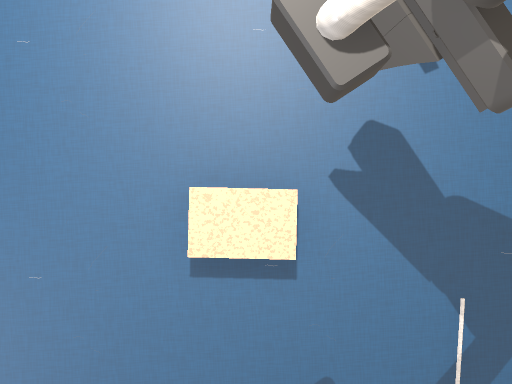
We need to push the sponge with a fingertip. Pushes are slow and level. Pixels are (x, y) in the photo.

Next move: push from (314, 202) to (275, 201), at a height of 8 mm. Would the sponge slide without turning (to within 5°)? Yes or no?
No
